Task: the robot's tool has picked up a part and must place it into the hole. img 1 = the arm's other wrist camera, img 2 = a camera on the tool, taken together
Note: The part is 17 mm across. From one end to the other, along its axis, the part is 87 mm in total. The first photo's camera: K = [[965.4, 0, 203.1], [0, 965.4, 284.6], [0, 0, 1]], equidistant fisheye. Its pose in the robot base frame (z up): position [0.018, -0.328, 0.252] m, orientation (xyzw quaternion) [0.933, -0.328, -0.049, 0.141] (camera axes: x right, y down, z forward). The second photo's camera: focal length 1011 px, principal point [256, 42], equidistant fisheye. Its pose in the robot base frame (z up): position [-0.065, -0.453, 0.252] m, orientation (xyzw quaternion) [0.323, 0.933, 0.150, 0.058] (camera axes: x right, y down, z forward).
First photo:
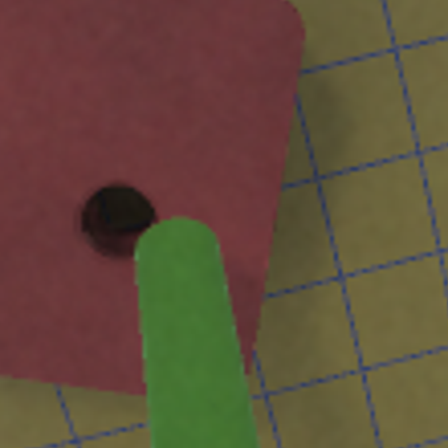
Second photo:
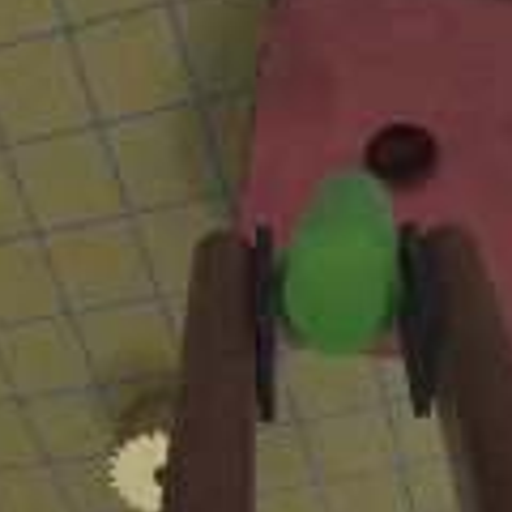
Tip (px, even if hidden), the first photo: [176, 247]
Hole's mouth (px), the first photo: [117, 224]
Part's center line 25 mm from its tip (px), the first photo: [187, 327]
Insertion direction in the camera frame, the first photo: [0.00, -0.29, 0.96]
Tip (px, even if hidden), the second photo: [349, 208]
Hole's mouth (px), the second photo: [402, 160]
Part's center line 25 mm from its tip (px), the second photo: [346, 225]
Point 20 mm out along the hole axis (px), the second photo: [413, 200]
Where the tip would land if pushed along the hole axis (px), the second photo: [342, 162]
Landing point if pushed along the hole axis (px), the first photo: [179, 221]
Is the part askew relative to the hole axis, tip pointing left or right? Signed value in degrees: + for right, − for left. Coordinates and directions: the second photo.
1
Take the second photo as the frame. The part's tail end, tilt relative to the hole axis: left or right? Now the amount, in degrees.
1° left
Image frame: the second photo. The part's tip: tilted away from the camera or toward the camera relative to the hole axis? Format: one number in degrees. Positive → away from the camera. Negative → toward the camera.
21
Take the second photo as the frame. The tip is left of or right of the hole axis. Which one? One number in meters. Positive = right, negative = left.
-0.0135
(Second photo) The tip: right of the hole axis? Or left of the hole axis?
Left
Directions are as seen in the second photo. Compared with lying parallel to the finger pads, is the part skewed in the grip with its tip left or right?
Right
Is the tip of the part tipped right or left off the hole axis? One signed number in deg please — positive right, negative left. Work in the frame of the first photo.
-6
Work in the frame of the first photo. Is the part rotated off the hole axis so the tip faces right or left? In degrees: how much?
6° left
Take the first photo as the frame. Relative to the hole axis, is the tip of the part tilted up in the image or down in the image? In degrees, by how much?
20° up
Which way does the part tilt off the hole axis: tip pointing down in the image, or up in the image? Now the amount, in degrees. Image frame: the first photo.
20° up
